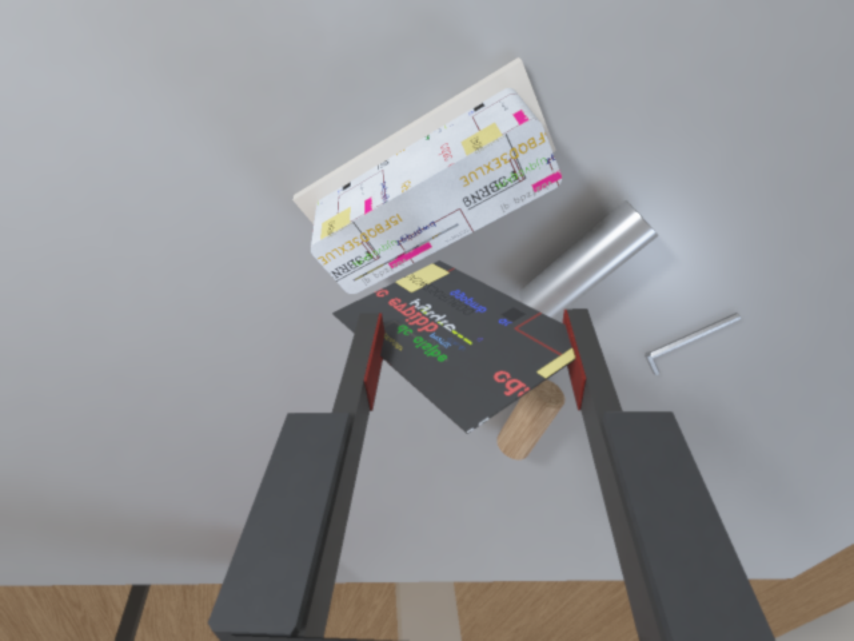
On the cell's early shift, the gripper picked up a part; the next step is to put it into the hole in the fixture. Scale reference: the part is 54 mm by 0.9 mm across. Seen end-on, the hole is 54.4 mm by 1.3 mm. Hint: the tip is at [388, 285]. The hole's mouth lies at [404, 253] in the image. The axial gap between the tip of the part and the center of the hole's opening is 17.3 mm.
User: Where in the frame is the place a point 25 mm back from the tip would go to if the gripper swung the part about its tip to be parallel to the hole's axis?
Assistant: [391, 325]
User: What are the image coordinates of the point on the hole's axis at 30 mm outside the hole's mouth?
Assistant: [409, 295]
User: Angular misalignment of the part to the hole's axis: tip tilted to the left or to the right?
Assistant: left
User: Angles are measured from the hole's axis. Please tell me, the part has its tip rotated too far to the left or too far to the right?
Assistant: Too far to the left.
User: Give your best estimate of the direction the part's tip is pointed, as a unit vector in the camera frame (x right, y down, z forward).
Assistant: [-0.57, -0.39, 0.72]
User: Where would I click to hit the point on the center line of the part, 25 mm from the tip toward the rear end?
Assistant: [421, 307]
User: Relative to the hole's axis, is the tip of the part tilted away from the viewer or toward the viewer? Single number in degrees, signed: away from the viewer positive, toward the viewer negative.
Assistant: 11
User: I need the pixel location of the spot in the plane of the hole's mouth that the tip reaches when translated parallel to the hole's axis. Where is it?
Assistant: [386, 262]
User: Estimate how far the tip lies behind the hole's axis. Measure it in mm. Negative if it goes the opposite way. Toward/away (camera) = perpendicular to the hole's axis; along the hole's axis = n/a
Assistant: 4
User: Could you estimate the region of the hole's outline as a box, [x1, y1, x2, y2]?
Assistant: [354, 224, 457, 280]
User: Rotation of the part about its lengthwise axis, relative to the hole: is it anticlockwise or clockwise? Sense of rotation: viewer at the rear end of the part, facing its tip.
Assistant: clockwise
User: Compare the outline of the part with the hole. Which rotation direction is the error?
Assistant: Clockwise
